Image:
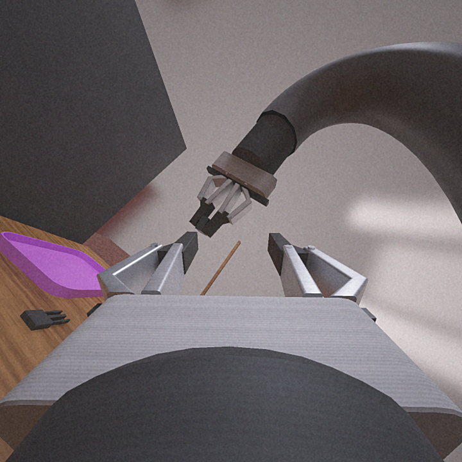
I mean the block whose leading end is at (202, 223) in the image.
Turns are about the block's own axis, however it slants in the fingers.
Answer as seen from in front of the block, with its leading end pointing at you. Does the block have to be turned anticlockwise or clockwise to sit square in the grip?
clockwise
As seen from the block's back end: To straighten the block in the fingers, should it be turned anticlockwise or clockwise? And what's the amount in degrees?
anticlockwise, 9°
